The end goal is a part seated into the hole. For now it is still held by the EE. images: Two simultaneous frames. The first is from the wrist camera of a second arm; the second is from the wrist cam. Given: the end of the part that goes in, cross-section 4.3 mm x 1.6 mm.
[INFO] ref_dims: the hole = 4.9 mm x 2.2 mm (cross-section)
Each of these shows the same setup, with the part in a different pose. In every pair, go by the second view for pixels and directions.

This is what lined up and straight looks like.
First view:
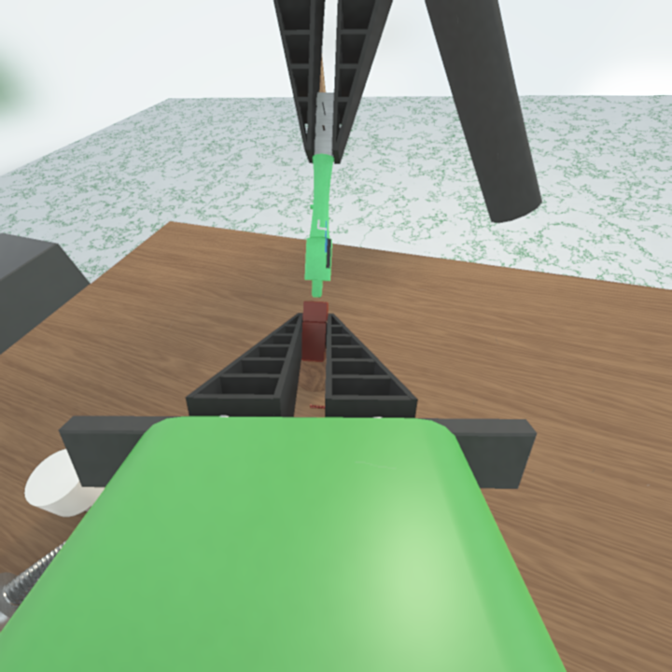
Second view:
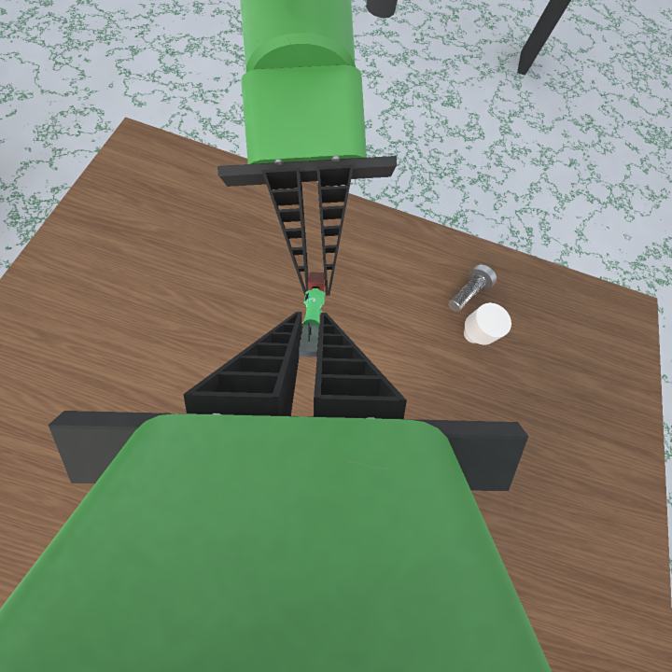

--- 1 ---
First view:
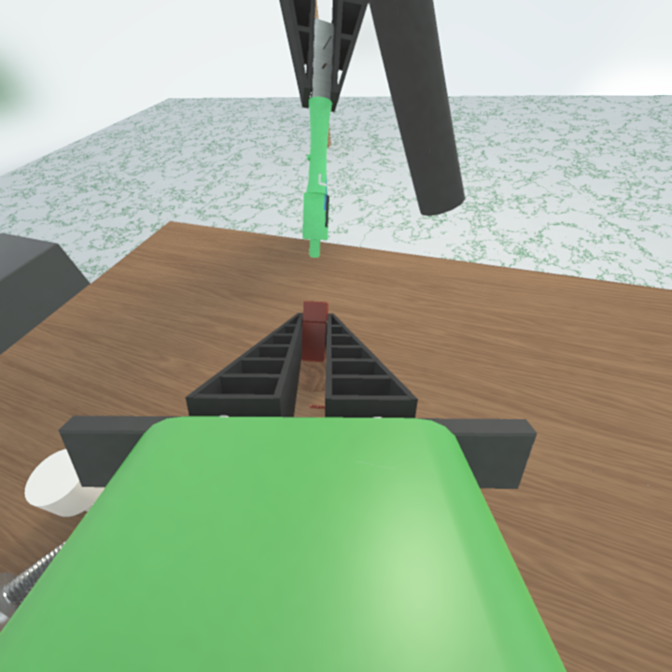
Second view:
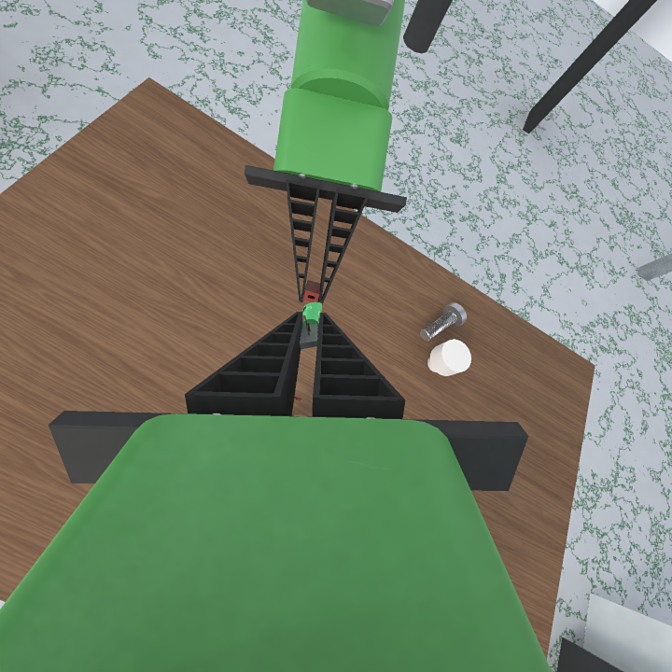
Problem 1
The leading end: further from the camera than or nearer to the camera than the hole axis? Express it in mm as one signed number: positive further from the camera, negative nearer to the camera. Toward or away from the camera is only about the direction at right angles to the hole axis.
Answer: -2.4
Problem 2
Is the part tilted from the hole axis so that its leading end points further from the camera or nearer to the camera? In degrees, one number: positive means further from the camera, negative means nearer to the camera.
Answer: 9
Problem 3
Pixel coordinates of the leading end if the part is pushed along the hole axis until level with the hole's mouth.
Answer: (314, 294)
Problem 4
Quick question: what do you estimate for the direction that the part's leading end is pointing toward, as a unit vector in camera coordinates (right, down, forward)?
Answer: [-0.05, -0.28, 0.96]

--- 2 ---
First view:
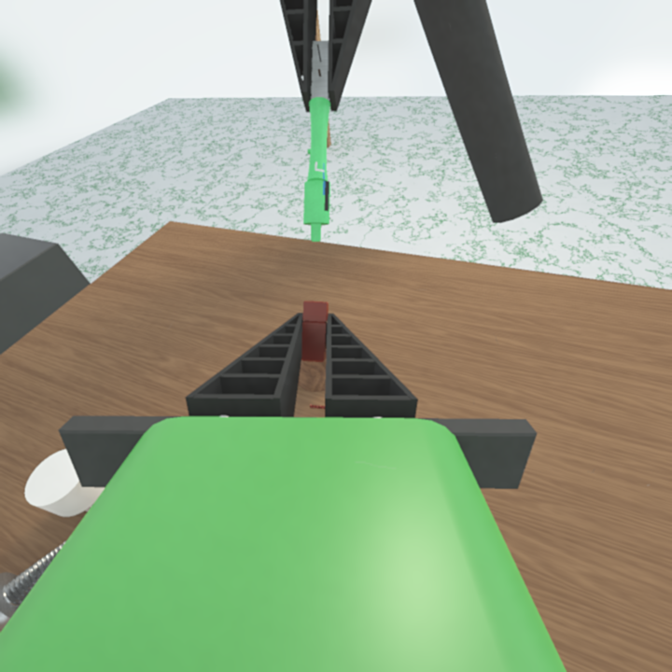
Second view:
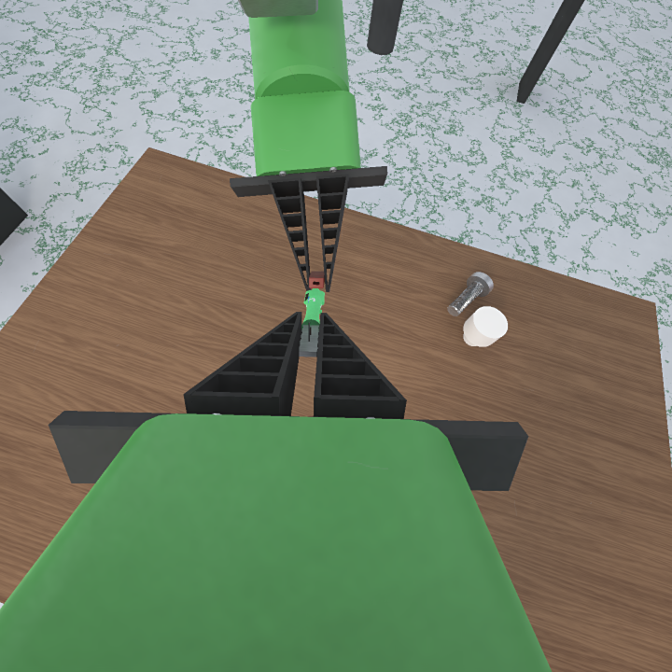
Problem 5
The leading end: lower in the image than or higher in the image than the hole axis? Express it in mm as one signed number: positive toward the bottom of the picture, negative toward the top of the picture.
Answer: -1.8
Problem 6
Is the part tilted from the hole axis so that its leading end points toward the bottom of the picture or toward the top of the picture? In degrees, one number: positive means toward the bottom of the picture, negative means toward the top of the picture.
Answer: -4
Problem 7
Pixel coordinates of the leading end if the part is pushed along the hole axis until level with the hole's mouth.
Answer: (318, 280)
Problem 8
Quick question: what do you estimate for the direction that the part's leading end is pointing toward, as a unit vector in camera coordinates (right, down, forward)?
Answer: [-0.02, -0.43, 0.90]

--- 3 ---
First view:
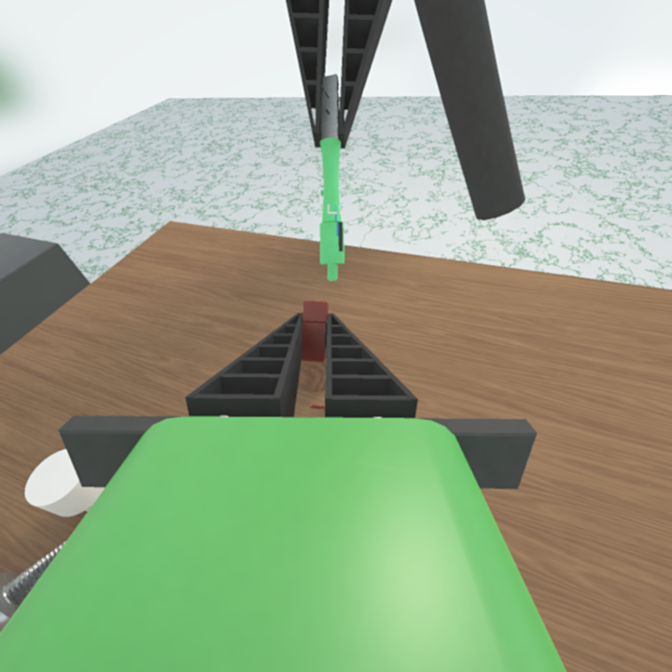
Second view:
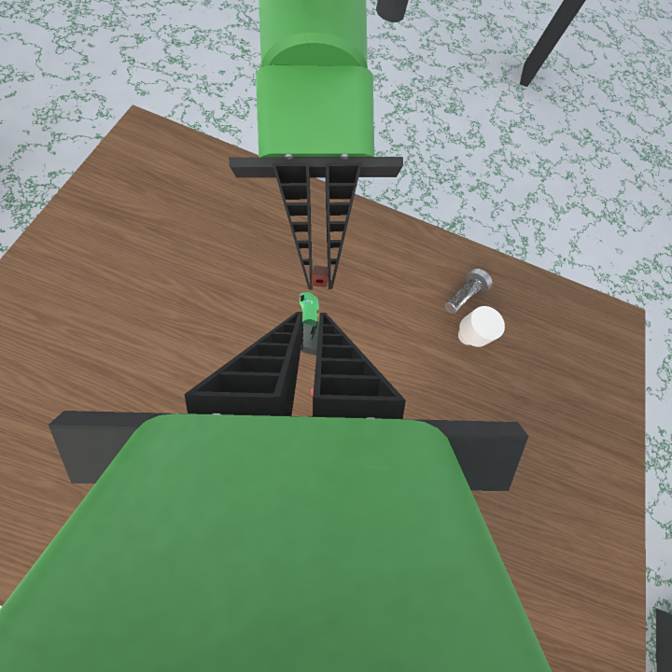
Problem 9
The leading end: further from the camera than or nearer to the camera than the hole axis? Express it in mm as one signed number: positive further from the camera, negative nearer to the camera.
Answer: 5.7
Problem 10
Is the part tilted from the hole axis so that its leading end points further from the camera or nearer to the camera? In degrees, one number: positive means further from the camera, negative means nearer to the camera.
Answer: 3
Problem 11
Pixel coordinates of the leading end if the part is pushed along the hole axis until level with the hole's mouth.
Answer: (309, 288)
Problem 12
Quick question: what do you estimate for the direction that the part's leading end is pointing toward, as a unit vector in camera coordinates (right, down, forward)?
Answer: [-0.08, -0.38, 0.92]

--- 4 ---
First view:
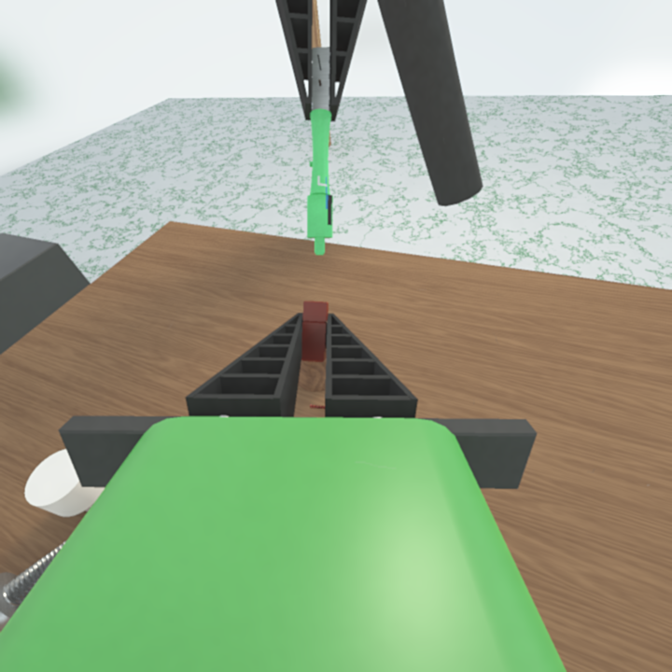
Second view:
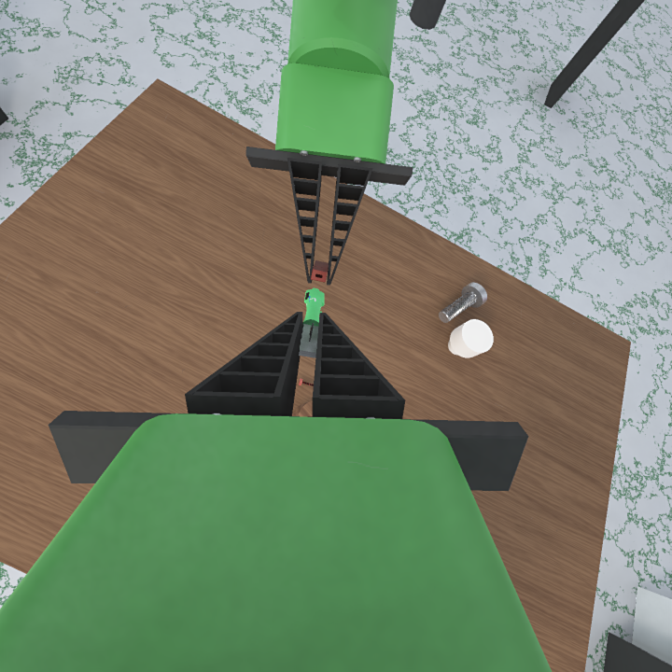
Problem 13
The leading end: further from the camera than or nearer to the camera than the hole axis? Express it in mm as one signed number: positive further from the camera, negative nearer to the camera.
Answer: 2.5
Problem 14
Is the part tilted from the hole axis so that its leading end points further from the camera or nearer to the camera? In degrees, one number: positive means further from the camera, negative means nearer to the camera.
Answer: 1
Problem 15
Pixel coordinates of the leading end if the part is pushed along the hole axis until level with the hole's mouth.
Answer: (318, 279)
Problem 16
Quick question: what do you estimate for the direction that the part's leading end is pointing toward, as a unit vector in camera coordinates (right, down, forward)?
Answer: [-0.02, -0.43, 0.90]
